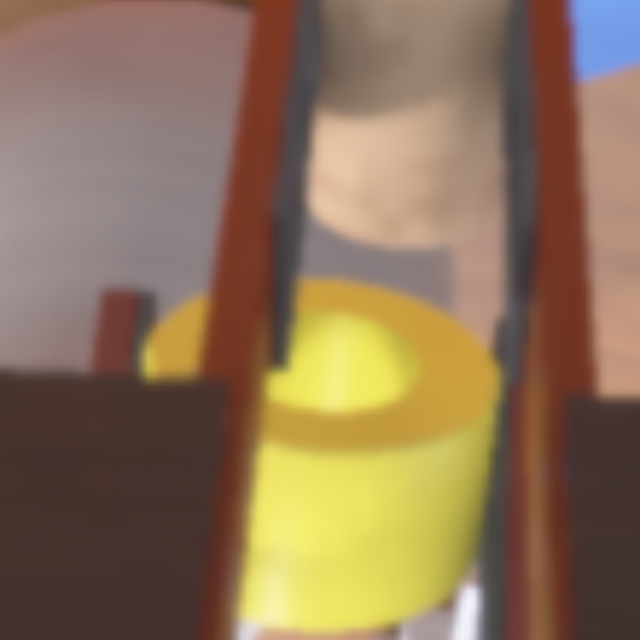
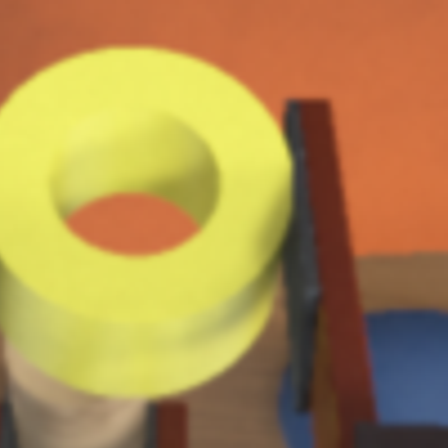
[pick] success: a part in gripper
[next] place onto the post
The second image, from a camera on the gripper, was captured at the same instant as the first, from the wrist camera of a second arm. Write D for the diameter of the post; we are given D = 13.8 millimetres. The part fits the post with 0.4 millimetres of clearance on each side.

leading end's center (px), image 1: (323, 359)
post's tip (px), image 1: (404, 200)
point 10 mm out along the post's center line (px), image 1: (398, 319)
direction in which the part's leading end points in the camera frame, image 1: [0.10, -0.93, -0.34]
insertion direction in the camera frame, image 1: [0.05, -0.92, -0.39]
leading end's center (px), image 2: (130, 262)
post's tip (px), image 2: (76, 340)
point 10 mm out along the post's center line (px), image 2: (71, 288)
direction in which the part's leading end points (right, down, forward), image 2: [-0.03, 0.54, 0.84]
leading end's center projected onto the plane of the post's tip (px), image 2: (133, 337)
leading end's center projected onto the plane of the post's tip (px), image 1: (330, 194)
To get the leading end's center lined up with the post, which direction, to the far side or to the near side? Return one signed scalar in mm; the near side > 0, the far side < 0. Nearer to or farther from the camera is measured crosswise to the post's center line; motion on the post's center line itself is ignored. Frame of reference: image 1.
+0.4
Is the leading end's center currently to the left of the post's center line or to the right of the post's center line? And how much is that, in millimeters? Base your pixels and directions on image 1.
5.4 mm left
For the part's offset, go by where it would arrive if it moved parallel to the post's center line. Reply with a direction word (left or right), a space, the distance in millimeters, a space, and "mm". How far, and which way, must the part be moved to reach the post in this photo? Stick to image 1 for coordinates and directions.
right 5.4 mm
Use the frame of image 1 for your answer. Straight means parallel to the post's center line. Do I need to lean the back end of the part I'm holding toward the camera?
No.
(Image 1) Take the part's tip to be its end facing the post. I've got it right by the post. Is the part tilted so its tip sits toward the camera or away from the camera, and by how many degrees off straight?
Tip away from the camera, 2.6°
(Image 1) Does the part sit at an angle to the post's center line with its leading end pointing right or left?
right
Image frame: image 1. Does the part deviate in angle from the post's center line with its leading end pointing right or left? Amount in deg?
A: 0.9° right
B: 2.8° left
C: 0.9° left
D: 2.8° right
D
